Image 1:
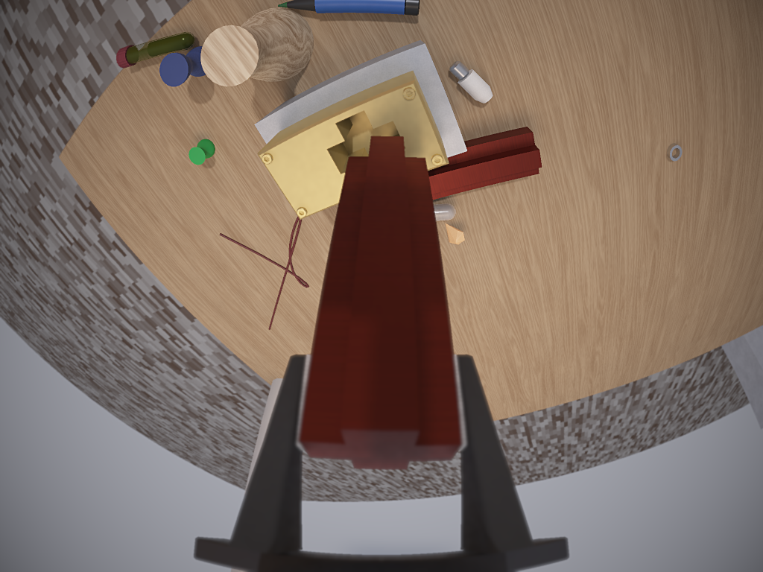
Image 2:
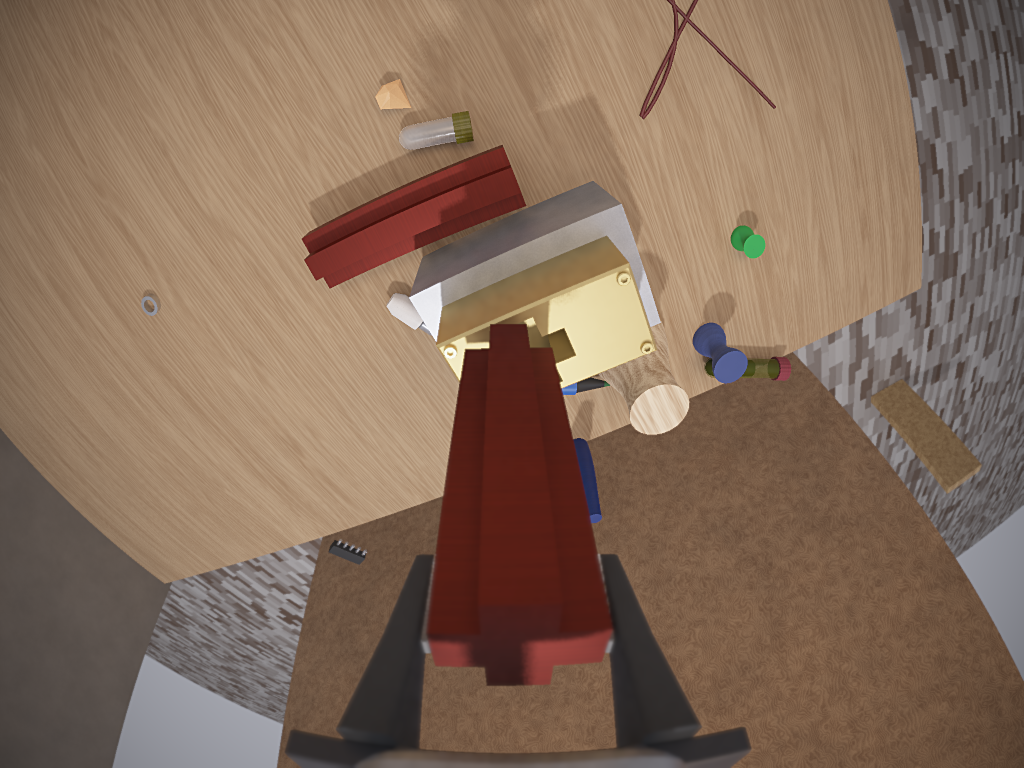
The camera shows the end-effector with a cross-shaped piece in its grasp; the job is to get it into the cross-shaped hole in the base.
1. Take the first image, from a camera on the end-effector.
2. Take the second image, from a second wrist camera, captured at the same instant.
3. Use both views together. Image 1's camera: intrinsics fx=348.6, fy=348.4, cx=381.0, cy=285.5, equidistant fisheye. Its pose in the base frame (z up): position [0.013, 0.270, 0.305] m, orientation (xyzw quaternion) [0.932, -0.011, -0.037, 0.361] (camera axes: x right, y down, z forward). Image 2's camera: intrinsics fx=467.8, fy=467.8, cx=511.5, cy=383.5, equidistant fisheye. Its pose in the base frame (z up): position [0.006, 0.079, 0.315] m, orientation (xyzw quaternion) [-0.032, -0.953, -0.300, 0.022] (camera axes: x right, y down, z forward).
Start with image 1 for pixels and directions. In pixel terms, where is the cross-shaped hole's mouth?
(365, 148)
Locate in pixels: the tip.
(386, 170)
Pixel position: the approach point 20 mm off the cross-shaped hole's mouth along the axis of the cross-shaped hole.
(361, 161)
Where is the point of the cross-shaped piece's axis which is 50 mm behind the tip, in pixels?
(385, 227)
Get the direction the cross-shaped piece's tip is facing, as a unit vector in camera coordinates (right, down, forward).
[0.02, -0.74, 0.67]
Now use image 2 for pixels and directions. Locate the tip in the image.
(508, 363)
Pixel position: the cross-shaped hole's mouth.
(532, 357)
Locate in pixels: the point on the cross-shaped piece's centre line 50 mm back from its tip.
(510, 425)
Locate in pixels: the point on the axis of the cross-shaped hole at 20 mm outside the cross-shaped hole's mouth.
(536, 380)
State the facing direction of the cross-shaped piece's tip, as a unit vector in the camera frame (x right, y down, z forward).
[-0.02, -0.49, 0.87]
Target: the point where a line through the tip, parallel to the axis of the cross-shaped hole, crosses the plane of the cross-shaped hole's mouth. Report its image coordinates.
(506, 346)
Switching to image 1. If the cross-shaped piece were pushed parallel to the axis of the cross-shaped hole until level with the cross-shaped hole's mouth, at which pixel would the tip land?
(388, 159)
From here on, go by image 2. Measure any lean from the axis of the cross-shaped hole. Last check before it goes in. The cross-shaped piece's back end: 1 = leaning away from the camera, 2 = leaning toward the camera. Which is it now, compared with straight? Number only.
2
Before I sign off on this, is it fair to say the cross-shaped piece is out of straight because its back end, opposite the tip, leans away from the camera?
No
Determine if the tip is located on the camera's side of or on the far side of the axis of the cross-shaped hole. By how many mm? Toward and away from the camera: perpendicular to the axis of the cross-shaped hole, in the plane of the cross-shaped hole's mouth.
camera's side, 8.3 mm
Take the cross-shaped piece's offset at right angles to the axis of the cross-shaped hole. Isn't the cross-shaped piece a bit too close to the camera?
Yes
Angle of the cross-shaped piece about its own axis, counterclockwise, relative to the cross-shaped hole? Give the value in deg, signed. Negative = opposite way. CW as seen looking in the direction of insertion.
-25
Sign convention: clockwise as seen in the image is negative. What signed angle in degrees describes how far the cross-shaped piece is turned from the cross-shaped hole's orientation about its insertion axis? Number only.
-25
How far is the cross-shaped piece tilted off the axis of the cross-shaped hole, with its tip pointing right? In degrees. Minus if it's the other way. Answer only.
1
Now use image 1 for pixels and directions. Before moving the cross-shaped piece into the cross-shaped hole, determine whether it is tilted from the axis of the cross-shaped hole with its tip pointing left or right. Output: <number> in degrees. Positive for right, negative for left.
-3
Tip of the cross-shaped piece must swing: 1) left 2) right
2
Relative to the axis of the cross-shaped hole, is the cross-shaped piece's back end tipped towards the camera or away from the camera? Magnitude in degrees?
away, 5°
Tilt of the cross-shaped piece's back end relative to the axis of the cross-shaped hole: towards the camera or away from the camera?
away
